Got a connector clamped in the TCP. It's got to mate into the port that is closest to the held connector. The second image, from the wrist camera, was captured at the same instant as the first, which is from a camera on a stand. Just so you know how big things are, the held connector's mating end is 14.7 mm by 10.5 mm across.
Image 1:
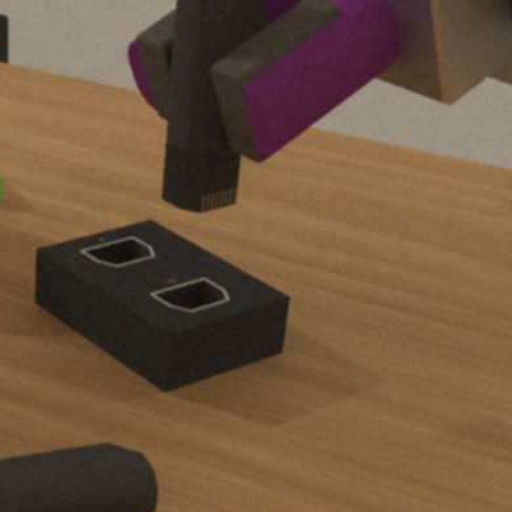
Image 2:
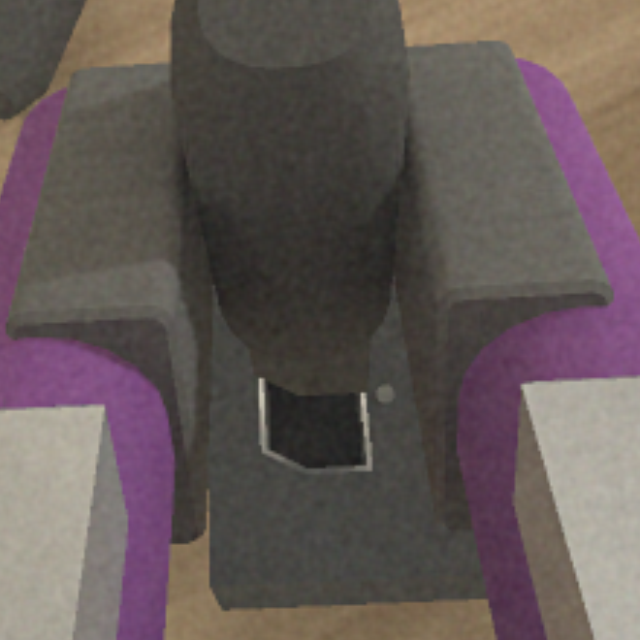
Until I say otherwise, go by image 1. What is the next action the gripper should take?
It's lined up and straight, so push it straight in.

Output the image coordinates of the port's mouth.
[193, 295]

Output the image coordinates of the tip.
[202, 201]

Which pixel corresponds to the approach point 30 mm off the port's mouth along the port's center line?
[205, 170]

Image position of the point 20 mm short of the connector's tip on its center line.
[210, 111]

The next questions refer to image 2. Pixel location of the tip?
[306, 320]

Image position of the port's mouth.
[312, 398]

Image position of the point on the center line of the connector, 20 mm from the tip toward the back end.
[299, 227]

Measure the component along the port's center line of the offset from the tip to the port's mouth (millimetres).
23.1

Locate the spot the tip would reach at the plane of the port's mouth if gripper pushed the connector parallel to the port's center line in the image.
[311, 397]

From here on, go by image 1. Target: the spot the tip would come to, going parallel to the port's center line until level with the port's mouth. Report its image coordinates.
[193, 296]
